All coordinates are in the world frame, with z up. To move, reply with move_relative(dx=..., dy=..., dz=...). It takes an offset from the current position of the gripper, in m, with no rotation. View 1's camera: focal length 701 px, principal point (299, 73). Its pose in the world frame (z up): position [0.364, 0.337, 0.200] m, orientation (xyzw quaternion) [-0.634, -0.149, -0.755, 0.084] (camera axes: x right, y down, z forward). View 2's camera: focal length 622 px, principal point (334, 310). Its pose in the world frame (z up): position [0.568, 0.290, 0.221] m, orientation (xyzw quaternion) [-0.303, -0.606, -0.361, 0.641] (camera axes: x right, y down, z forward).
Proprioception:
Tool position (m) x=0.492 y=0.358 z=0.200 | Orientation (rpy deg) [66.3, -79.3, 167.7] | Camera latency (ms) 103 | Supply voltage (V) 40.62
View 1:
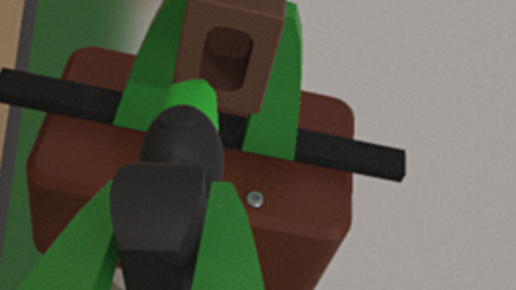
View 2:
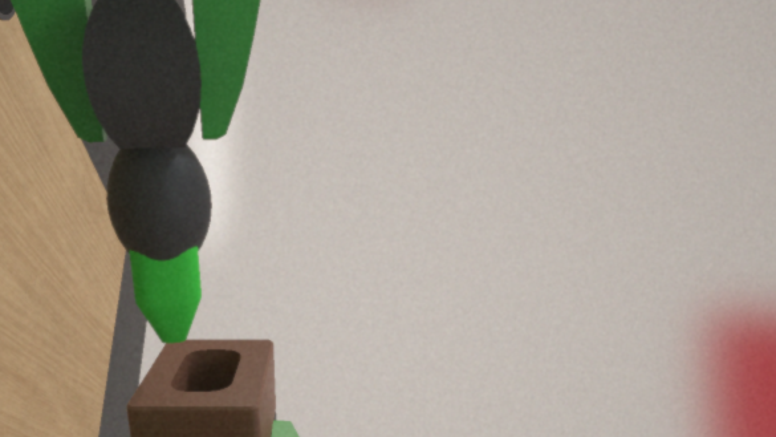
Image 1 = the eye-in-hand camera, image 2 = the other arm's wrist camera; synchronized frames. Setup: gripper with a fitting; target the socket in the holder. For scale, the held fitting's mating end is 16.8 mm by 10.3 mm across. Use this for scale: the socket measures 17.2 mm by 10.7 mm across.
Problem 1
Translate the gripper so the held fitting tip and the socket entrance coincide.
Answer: move_relative(dx=0.002, dy=0.009, dz=0.005)
